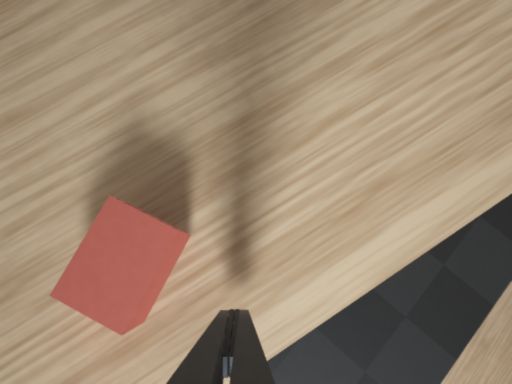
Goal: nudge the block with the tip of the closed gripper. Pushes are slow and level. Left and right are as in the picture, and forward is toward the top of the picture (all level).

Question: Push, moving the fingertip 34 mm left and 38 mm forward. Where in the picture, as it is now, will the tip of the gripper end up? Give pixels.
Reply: (169, 238)

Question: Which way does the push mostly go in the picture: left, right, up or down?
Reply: up

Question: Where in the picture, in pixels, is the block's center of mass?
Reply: (127, 262)

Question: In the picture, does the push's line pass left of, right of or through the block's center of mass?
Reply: Right of it

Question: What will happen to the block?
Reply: It slides, and turns counterclockwise by about 25° (seen from above).

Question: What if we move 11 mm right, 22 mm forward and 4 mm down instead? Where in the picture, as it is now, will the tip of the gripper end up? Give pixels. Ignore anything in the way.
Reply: (257, 271)

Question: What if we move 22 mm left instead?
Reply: (190, 317)

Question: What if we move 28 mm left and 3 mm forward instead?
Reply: (177, 310)
